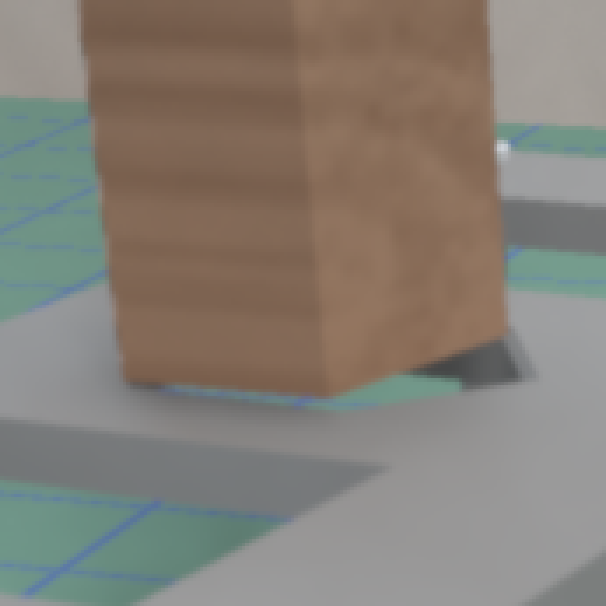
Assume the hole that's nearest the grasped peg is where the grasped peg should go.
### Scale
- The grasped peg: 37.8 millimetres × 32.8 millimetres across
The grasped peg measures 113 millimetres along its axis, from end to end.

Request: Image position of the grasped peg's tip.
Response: [304, 318]

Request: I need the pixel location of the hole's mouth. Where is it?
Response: [327, 355]

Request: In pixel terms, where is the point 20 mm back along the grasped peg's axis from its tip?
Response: [284, 93]

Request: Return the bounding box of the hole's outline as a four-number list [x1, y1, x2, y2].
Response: [137, 311, 524, 404]

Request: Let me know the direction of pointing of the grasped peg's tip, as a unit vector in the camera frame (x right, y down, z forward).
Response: [0.09, 0.87, 0.49]

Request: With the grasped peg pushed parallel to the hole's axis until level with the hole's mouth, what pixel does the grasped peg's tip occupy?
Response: [304, 370]

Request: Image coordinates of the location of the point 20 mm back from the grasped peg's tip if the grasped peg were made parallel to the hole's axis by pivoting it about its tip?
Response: [304, 84]

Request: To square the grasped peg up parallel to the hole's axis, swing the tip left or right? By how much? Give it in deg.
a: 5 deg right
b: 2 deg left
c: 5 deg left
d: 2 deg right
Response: c

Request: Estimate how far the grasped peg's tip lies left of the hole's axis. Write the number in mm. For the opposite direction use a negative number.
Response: 2.0

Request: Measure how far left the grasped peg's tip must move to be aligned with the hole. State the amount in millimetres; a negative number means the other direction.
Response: -2.0

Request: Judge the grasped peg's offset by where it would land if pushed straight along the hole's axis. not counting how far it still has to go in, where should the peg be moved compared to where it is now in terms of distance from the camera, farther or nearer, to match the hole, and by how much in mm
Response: farther, 5.6 mm

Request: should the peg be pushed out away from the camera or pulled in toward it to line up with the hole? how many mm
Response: pushed out away from the camera, 5.6 mm

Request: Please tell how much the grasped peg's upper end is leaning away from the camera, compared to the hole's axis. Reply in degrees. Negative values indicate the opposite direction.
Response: -9

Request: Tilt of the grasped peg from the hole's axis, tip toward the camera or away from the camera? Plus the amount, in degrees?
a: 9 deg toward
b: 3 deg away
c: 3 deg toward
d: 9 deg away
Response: d
